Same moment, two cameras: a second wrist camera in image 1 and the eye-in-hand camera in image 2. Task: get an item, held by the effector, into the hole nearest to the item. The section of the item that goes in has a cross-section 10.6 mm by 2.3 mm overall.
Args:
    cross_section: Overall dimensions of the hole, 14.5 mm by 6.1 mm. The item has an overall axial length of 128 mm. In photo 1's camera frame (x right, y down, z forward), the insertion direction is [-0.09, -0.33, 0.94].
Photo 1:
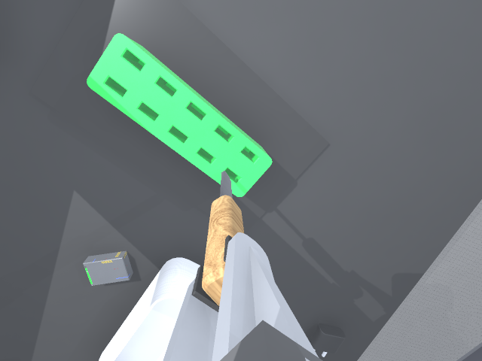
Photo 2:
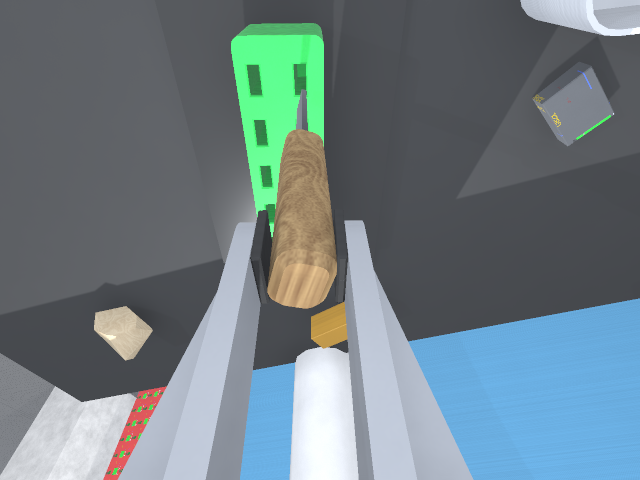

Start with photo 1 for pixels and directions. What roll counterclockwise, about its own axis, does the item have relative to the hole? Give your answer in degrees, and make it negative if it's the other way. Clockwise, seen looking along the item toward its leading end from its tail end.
-16
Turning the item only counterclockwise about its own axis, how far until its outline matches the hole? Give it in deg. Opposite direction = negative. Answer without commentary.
16
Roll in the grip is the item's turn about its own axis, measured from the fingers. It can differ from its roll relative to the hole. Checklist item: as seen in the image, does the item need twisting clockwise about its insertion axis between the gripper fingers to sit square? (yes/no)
No
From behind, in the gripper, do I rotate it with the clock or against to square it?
against
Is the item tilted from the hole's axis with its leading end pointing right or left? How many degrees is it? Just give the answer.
right, 2°
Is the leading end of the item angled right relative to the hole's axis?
yes
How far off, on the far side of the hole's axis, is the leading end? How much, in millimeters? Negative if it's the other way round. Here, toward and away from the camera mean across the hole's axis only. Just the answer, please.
-4.1
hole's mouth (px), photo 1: (232, 175)
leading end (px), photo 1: (226, 173)
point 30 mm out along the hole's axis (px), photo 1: (234, 188)
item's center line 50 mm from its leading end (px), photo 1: (226, 198)
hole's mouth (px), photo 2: (300, 80)
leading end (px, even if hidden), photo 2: (301, 95)
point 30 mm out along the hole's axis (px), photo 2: (298, 98)
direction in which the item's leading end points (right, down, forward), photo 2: [-0.04, -0.65, 0.76]
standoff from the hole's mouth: 4.7 mm
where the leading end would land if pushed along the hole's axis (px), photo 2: (301, 92)
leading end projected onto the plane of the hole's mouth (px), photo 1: (226, 172)
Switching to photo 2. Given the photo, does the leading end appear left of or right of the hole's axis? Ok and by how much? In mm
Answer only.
right, 0.5 mm
